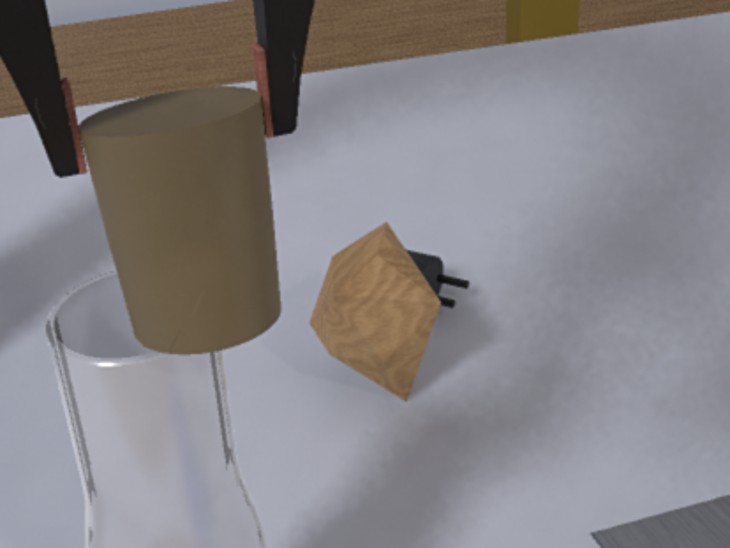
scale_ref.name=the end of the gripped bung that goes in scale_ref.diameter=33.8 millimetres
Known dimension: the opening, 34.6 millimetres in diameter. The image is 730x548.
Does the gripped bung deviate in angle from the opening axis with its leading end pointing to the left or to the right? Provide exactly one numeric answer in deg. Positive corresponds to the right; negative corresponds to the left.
1
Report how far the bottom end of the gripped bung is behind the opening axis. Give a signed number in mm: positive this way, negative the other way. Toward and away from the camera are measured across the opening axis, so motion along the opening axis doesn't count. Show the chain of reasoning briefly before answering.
Leading end at (207, 317), opening at (130, 310)
Gap along the axis ≈ 4.8 mm
Pushed straight in, it lands at (210, 336)
Its miss has a component of 39.1 px toward the viewer
Scale that way ≈ 2.61 px/mm
Offset = 39.1 / 2.61 = 15.0 mm
Answer: -15.0
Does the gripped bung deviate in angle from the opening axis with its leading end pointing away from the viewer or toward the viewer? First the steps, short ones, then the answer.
If it were straight, the gripped bung would be seen about 56° from end-on
It's seen about 64° from end-on
Its tail end leans 64 - 56 = 8° away from the viewer, so its leading end points toward the viewer
Answer: Toward
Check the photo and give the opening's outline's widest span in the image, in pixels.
155 px
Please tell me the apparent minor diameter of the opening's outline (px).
84 px
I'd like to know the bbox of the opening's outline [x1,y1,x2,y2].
[53, 269, 206, 358]
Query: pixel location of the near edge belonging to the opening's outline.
(134, 356)
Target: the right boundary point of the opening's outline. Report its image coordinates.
(206, 297)
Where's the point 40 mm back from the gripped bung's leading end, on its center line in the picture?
(173, 132)
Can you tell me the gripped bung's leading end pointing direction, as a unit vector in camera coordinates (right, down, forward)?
[0.17, 0.95, 0.28]
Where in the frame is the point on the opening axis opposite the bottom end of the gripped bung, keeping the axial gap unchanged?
(127, 292)
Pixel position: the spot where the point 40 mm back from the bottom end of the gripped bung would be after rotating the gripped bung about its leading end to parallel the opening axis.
(181, 141)
